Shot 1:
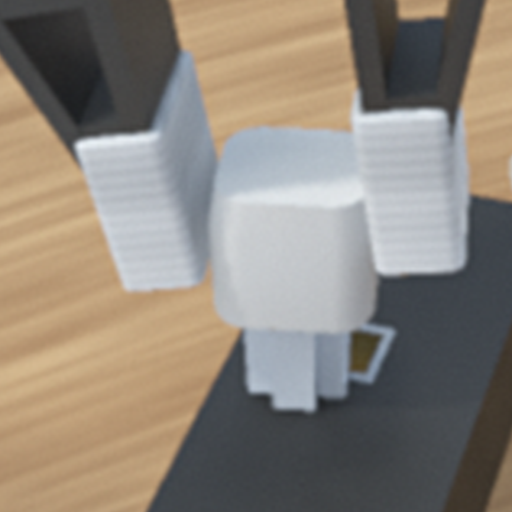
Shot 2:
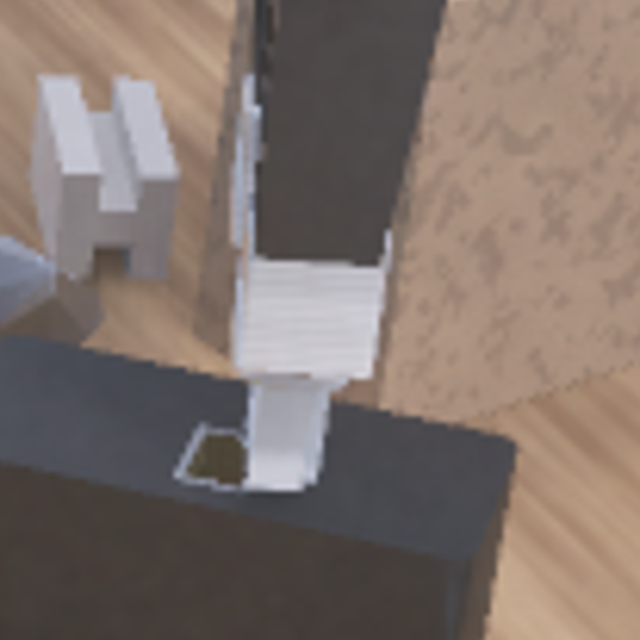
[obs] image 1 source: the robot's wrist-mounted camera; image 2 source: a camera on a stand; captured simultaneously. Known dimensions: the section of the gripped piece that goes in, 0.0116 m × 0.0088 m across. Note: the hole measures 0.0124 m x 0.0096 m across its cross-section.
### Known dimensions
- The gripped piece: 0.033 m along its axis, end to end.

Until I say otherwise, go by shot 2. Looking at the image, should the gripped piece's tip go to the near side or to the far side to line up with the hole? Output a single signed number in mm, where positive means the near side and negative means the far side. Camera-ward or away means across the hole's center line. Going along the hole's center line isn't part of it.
-2.6
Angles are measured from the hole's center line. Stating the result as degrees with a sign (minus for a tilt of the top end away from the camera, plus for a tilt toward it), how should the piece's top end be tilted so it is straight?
+5°
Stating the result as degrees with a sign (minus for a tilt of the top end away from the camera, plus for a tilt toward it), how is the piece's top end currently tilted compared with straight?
-5°
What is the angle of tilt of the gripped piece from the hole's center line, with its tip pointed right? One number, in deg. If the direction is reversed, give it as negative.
-1
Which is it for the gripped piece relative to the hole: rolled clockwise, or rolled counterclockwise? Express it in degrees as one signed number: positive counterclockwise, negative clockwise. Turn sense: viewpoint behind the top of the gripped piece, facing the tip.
+14
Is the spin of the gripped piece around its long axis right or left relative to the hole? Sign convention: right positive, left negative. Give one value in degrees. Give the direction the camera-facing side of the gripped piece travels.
+14
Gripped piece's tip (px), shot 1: (299, 375)
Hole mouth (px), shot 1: (329, 345)
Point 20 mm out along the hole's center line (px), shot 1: (316, 225)
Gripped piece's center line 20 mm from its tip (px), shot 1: (296, 257)
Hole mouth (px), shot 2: (222, 459)
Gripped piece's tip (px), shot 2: (270, 471)
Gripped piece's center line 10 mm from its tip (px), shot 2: (281, 398)
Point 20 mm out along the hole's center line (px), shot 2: (242, 318)
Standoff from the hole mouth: 0.7 mm
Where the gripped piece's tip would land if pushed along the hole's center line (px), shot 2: (269, 475)
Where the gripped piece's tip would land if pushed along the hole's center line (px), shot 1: (300, 379)
